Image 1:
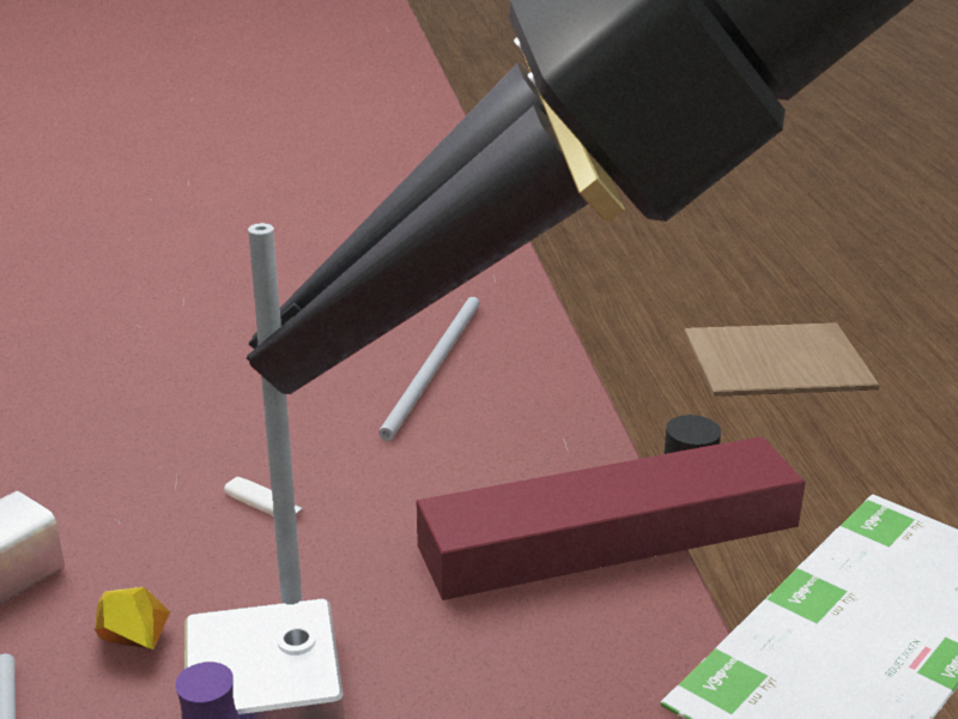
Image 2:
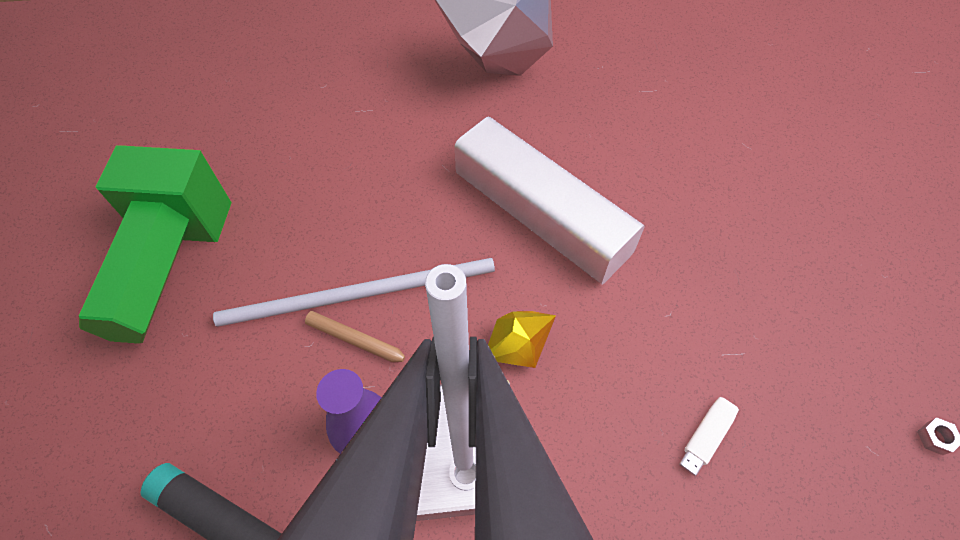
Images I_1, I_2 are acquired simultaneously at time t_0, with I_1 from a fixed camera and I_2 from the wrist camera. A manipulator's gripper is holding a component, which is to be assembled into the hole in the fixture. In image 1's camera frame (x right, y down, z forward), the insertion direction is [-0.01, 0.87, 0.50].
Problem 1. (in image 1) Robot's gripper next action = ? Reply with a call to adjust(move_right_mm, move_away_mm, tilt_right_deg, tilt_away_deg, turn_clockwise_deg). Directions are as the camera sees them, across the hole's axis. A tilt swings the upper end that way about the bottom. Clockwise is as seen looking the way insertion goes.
adjust(0.5, 0.4, 0, 0, 0)
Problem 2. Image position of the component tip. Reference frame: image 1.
(291, 598)
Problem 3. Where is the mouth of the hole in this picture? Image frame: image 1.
(296, 637)
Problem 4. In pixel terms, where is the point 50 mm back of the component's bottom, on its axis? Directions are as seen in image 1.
(281, 479)
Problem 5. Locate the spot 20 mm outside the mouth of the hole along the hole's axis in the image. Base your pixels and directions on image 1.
(292, 593)
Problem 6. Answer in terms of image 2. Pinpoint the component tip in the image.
(463, 460)
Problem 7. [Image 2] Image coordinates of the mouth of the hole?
(466, 472)
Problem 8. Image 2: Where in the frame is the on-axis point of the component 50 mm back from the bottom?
(459, 423)
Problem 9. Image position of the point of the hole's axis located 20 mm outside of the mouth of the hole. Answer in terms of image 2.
(464, 460)
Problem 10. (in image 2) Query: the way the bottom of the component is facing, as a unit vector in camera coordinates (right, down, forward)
[0.00, 0.50, 0.86]
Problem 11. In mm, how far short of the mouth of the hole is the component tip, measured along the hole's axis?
18.1 mm
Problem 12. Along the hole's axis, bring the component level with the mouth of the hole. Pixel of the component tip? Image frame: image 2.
(464, 470)
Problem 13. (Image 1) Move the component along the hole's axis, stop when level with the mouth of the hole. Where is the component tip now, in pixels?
(295, 638)
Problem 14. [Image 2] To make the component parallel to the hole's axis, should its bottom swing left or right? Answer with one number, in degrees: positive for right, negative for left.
0
